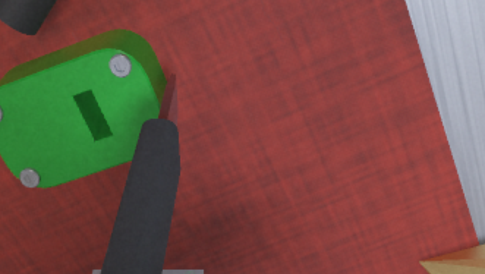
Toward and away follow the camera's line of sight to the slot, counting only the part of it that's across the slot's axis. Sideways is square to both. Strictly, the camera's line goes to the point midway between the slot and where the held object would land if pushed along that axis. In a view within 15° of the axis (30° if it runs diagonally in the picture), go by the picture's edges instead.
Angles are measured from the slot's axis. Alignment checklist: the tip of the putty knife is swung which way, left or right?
left
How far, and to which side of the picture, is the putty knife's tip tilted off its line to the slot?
2° to the left
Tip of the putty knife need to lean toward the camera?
No
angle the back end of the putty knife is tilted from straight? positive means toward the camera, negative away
-5°
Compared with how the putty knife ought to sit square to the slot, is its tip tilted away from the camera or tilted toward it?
Toward it
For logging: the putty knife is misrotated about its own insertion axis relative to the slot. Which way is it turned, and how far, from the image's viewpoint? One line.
clockwise 20 degrees
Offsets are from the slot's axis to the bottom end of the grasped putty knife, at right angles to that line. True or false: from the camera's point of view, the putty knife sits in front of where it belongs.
True
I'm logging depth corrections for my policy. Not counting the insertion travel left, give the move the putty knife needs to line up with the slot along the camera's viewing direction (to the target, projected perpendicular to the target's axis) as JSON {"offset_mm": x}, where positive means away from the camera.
{"offset_mm": 19.3}
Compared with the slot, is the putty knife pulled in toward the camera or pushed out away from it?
Pulled in
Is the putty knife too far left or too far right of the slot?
right
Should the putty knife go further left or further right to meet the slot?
left
